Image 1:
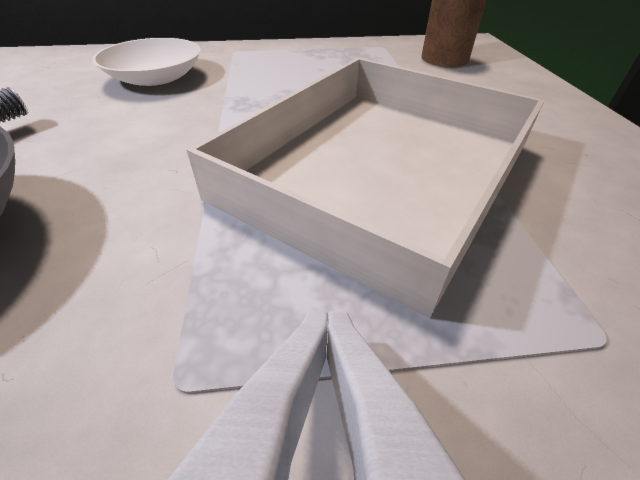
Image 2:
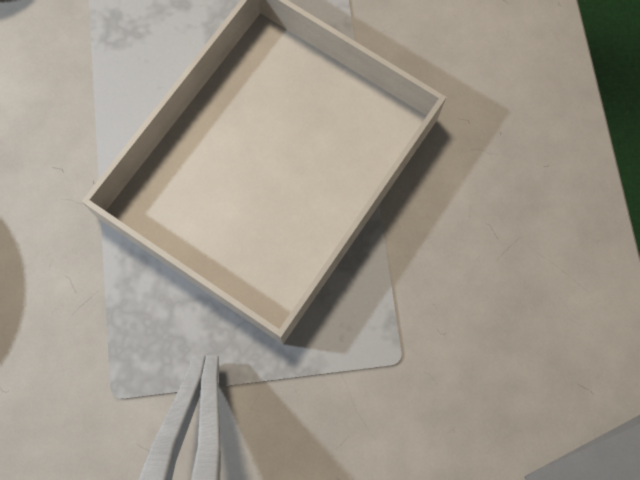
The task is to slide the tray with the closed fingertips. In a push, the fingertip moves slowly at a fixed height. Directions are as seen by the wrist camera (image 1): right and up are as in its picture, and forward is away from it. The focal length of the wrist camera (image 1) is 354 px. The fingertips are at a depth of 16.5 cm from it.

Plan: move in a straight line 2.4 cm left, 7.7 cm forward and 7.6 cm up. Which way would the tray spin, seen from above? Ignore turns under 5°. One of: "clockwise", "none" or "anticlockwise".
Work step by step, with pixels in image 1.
The push goes from (327, 327) to (290, 188).
In image 1, it goes mostly up.
The center of mass is at (381, 157).
The push's line passes left of the center of mass.
Pushing up, left of the center of mass, turns it clockwise.
Answer: clockwise
